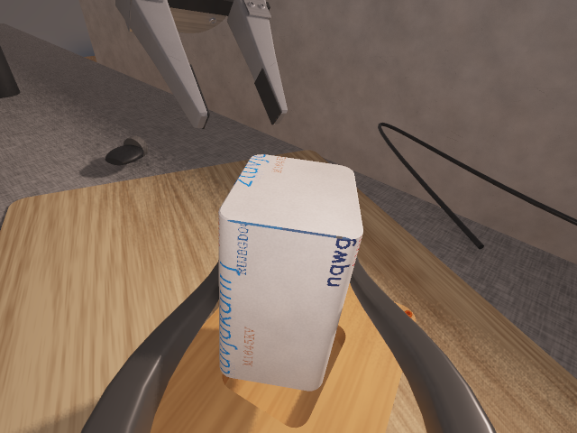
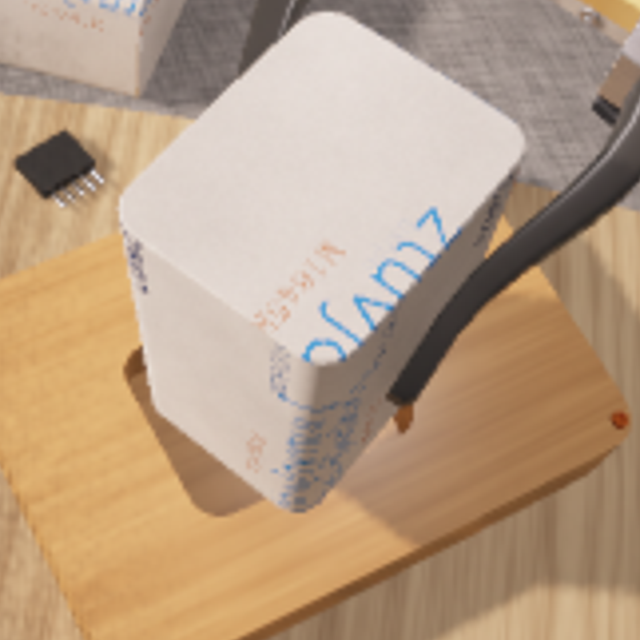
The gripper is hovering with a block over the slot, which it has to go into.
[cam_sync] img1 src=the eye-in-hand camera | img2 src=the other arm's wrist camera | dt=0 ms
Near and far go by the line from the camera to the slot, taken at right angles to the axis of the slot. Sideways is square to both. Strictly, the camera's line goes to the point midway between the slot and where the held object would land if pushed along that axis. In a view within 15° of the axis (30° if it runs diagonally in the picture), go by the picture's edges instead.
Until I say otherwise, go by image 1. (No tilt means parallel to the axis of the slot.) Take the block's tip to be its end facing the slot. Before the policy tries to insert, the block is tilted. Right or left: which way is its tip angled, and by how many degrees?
Left, 3 degrees
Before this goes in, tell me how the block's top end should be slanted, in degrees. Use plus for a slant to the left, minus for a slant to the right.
+3°
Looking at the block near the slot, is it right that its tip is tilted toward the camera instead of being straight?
Yes
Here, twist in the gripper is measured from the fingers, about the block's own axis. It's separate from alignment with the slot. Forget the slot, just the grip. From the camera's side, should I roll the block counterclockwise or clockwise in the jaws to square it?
counterclockwise
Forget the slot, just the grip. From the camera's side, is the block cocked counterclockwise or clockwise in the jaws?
clockwise
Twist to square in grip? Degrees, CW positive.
-6°
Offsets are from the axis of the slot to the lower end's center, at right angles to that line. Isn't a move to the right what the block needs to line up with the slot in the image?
Yes
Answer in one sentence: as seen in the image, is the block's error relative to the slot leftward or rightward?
Its error is leftward.
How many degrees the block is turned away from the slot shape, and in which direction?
22° counterclockwise
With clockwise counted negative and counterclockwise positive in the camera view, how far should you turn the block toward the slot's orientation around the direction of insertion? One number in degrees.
-22°
